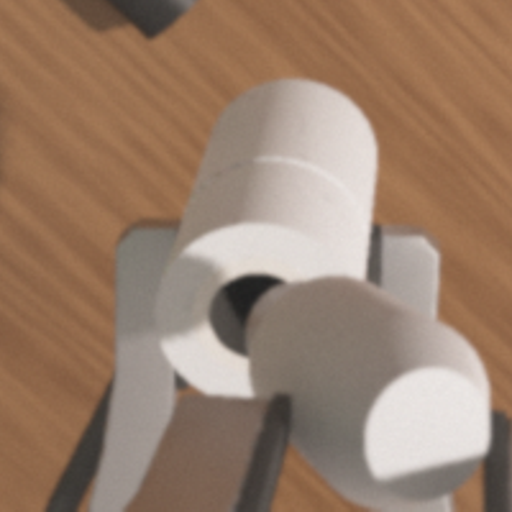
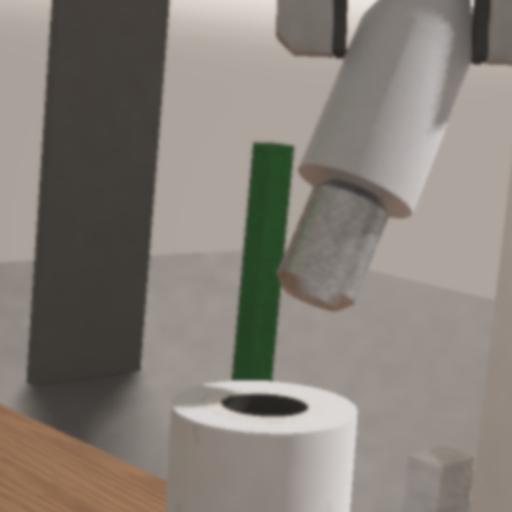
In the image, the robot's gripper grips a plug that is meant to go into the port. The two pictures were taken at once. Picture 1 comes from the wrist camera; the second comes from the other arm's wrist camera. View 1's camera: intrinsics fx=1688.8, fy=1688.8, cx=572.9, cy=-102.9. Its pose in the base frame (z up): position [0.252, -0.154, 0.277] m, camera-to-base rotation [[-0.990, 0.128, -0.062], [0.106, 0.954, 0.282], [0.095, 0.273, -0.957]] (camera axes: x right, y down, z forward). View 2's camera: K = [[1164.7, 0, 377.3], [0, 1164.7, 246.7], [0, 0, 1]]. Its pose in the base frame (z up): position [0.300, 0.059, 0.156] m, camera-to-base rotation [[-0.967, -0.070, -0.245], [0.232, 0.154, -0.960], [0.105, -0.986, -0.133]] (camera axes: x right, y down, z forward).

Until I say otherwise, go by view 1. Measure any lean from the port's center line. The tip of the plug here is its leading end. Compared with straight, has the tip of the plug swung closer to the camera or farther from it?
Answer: farther

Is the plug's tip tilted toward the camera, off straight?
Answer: No.

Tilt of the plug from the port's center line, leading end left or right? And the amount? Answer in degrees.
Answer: Left, 15°

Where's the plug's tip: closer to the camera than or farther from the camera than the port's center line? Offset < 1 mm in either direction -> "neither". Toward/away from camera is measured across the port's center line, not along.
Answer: Closer

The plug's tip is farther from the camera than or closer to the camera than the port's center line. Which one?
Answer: Closer

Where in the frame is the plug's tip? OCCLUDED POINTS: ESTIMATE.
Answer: [292, 329]

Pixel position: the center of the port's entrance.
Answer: [258, 316]

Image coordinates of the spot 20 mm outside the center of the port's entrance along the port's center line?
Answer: [234, 427]

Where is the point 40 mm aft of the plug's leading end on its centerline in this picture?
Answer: [421, 428]

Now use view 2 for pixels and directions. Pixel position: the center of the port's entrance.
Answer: [264, 405]

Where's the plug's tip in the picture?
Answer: [311, 300]

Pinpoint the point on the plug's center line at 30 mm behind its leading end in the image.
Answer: [402, 74]

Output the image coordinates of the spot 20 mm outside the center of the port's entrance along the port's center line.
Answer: [276, 229]

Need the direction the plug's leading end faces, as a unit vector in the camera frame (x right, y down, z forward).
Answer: [-0.36, 0.91, -0.22]

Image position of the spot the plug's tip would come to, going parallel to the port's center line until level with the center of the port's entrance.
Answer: [304, 395]

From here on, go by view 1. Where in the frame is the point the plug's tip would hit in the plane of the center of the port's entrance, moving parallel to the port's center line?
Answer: [302, 272]

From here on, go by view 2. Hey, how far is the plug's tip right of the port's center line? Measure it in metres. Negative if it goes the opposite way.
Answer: 0.0044

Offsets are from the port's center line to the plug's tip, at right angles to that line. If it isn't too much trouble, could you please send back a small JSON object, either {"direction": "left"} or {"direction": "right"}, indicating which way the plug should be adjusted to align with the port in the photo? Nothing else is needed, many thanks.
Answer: {"direction": "left"}
